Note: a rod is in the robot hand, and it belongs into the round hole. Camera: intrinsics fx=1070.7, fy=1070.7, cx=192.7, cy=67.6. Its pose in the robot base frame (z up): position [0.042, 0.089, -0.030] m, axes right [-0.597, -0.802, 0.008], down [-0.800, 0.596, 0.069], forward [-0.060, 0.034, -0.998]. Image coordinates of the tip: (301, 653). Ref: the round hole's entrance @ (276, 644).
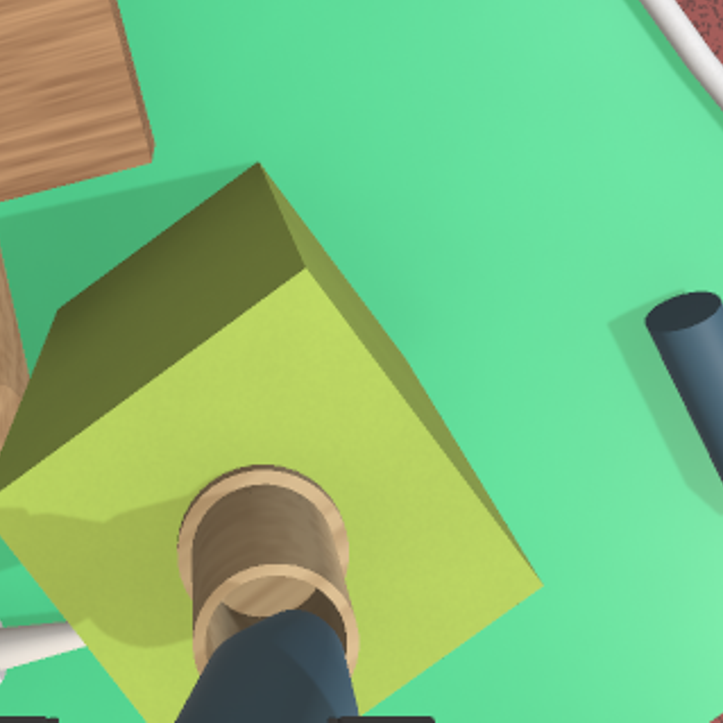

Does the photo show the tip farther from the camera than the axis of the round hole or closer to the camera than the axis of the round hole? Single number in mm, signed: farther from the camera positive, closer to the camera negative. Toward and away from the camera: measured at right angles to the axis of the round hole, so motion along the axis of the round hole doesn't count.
-4
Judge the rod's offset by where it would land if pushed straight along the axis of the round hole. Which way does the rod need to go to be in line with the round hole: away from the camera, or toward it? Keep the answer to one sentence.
It needs to go away from the camera.
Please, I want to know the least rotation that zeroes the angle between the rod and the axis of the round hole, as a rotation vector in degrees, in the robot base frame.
[15, -13, 0]
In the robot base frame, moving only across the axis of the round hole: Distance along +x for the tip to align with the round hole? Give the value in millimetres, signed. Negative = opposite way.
-2
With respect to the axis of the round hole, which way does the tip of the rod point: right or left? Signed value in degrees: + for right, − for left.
19
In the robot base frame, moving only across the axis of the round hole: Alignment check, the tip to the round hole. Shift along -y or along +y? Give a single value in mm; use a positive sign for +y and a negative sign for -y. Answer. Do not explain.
4
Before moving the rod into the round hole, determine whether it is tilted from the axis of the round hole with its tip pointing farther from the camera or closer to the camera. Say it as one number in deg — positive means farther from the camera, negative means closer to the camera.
4
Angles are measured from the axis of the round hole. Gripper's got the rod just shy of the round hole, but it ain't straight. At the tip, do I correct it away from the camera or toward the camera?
Toward
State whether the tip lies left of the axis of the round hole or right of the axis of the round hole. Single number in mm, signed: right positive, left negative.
3
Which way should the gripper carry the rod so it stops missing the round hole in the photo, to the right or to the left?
It should carry it to the left.
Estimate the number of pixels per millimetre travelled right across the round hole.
8.3
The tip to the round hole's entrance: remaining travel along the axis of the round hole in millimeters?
8 mm
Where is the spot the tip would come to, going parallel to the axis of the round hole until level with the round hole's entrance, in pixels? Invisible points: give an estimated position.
(294, 612)
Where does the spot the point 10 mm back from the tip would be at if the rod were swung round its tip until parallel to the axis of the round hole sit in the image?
(311, 712)
